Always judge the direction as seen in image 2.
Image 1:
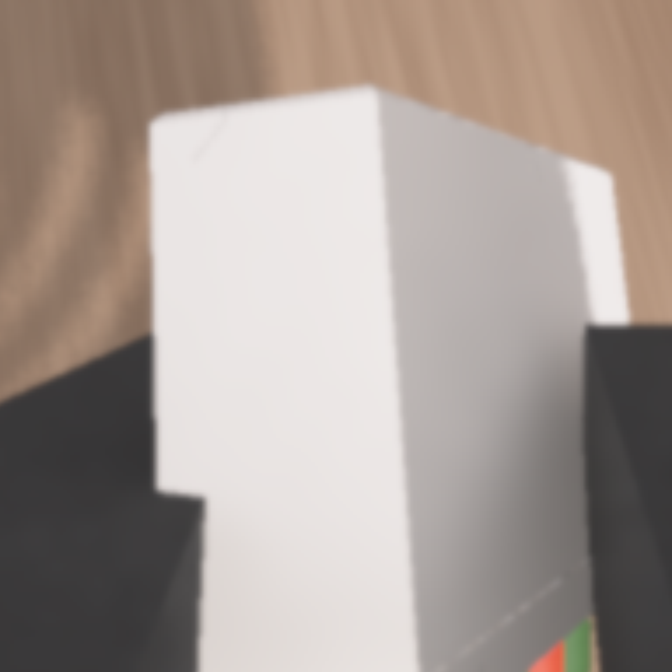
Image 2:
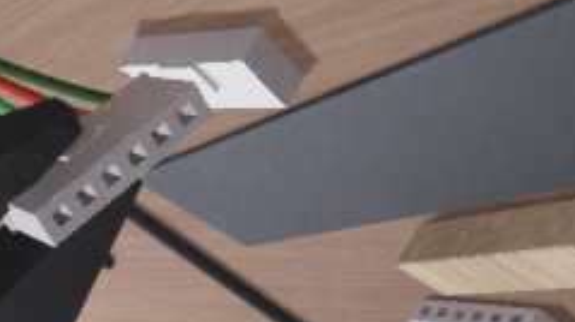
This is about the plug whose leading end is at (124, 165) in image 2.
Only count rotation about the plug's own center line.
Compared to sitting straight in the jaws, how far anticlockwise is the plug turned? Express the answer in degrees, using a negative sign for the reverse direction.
-17.6
